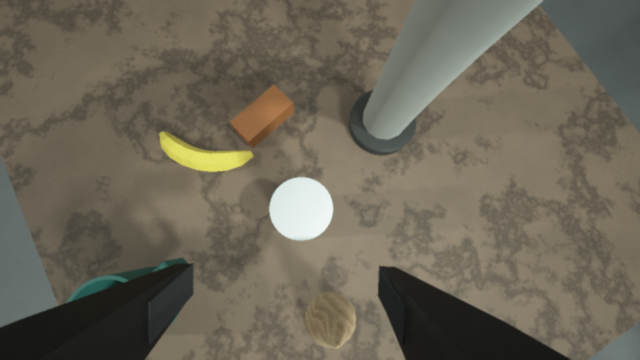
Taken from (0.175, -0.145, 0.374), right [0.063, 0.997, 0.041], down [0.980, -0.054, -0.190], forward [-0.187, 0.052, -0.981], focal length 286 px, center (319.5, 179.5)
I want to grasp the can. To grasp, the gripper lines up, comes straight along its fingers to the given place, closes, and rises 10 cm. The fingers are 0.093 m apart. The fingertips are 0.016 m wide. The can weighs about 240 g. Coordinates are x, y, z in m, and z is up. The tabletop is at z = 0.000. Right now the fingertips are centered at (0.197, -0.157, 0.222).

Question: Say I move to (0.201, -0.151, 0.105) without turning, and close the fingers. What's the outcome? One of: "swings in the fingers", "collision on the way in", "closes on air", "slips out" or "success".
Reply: closes on air
